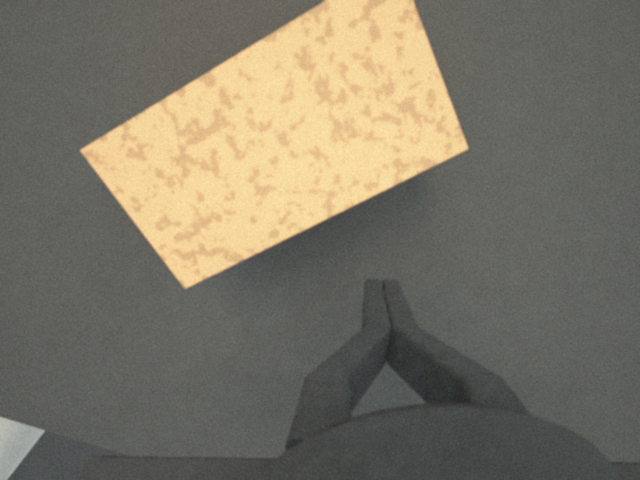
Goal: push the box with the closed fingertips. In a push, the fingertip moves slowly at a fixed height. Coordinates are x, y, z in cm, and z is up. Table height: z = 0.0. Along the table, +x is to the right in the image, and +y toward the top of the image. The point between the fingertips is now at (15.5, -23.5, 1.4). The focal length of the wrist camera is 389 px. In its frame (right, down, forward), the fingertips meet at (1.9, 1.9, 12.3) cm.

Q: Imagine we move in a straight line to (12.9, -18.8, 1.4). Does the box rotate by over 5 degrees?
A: No.
